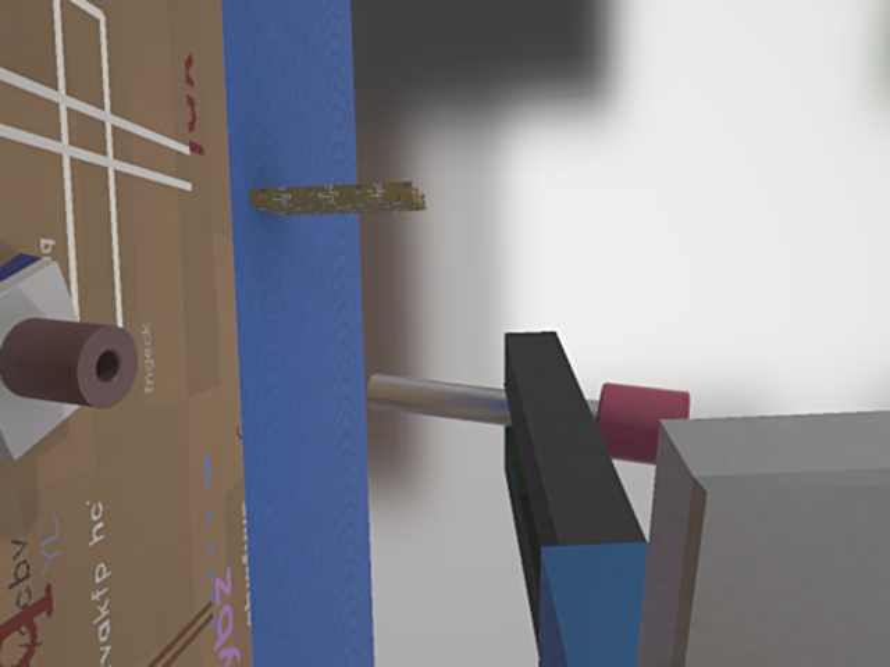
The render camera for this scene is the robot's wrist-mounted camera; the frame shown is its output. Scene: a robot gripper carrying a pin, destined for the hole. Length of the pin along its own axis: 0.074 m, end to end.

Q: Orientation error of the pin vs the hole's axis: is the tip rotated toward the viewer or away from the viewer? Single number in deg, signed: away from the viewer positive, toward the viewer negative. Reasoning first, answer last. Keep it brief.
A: If it were straight, the pin would be seen about 69° from end-on
It's seen about 68° from end-on
Its tail end leans 69 - 68 = 1° toward the viewer, so its tip points away from the viewer
Final answer: 1
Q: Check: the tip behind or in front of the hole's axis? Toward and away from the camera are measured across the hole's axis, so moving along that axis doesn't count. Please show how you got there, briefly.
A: Tip at [373, 391], hole at [109, 366]
Gap along the axis ≈ 80.8 mm
Pushed straight in, it lands at [104, 359]
Its miss has a component of 5.8 px toward the viewer
Scale that way ≈ 2.54 px/mm
Offset = 5.8 / 2.54 = 2.3 mm
Final answer: In front
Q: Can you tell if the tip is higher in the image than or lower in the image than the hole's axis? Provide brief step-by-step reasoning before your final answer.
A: Tip at [373, 391], hole at [109, 366]
Gap along the axis ≈ 80.8 mm
Pushed straight in, it lands at [104, 359]
Its miss has a component of 6.6 px toward the top of the picture
Scale that way ≈ 3.58 px/mm
Offset = 6.6 / 3.58 = 1.8 mm
Final answer: Higher
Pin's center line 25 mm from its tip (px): [470, 403]
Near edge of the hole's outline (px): [97, 365]
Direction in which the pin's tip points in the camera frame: [-0.95, -0.09, 0.29]
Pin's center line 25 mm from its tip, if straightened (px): [470, 402]
